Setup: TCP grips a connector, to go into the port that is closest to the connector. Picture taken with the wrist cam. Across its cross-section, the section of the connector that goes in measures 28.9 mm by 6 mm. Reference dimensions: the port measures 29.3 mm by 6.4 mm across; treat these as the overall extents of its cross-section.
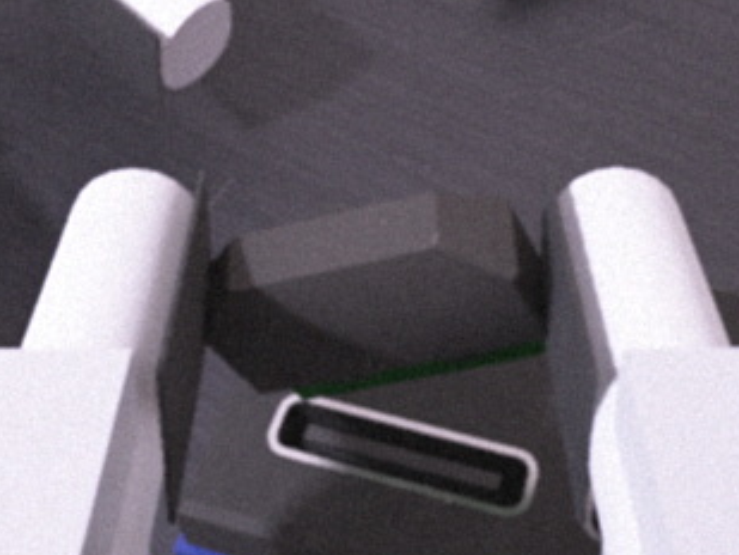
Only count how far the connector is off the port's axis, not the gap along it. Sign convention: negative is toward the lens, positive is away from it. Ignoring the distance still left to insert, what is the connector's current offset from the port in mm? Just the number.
3.0
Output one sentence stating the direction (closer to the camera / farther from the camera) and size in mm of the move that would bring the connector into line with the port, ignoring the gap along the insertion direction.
Move it 3.0 mm closer to the camera.
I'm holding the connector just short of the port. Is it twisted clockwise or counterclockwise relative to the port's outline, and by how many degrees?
Counterclockwise, 19 degrees.
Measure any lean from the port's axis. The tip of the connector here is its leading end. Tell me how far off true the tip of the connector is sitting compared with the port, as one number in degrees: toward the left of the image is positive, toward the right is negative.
-17°
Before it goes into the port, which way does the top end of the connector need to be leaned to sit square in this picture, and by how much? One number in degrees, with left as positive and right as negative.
-17°
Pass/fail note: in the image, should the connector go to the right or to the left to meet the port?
To the left
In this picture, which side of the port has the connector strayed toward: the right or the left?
It has strayed toward the right.
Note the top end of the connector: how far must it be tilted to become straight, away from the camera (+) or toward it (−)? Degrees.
7°
